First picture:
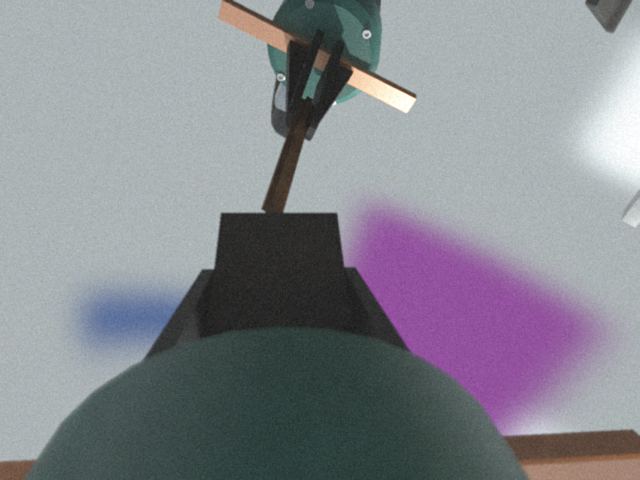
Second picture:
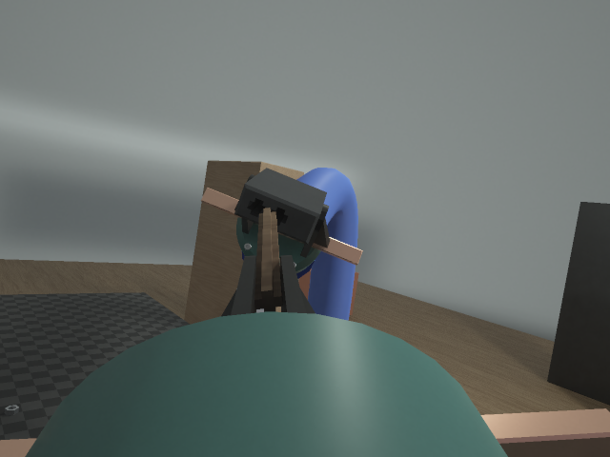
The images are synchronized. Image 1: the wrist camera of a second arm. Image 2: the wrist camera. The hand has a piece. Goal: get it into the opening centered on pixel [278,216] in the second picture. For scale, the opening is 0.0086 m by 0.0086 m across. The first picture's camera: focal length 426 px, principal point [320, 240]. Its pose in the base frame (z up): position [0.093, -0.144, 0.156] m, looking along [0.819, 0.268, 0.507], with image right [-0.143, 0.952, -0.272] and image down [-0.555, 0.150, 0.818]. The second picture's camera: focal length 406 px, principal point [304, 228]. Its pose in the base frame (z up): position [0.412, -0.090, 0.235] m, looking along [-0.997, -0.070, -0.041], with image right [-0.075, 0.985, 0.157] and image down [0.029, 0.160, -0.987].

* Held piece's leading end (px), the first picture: [271, 211]
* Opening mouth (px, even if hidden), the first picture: [283, 225]
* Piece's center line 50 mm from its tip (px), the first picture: [295, 136]
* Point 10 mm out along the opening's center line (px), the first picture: [283, 205]
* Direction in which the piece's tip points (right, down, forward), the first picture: [-0.13, 0.71, -0.69]
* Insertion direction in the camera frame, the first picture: [0.07, 0.75, -0.65]
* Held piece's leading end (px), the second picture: [267, 215]
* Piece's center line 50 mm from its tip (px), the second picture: [268, 259]
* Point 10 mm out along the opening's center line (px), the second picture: [274, 222]
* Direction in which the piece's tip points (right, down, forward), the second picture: [-0.09, -0.33, 0.94]
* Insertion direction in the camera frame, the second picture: [0.11, -0.29, 0.95]
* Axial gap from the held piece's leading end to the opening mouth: 7.7 mm
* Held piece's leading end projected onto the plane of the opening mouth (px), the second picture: [271, 211]
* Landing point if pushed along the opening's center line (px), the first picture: [271, 227]
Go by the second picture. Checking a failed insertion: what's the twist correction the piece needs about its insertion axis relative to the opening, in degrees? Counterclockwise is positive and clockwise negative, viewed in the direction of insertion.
-27°
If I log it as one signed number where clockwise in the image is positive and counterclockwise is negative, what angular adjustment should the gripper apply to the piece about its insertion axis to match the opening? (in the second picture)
27°
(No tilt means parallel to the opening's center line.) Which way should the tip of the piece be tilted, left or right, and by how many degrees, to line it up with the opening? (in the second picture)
Right, 12 degrees
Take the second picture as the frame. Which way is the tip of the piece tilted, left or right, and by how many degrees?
Left, 12 degrees
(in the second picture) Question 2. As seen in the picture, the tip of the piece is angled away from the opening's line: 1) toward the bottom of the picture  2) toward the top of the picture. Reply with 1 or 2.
2
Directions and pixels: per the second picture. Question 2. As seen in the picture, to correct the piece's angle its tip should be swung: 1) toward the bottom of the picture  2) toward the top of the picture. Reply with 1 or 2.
1
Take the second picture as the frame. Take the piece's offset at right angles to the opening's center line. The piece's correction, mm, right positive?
3.4 mm
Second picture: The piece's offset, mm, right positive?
-3.4 mm
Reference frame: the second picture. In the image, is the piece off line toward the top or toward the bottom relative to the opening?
Toward the top
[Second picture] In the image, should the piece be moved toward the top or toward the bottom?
Bottom
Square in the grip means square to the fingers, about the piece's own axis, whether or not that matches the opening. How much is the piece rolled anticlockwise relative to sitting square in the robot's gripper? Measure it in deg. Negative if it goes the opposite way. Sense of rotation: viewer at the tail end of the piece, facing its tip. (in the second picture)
7
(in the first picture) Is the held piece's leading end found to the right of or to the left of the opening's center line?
Left
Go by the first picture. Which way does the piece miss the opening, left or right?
left
